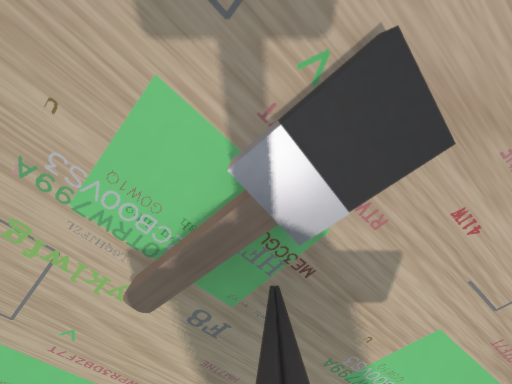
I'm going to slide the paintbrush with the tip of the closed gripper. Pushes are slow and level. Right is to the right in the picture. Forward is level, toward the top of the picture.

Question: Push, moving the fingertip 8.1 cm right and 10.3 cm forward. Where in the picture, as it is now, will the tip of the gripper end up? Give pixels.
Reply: (509, 85)

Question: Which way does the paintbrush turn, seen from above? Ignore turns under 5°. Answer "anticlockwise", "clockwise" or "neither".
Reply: neither
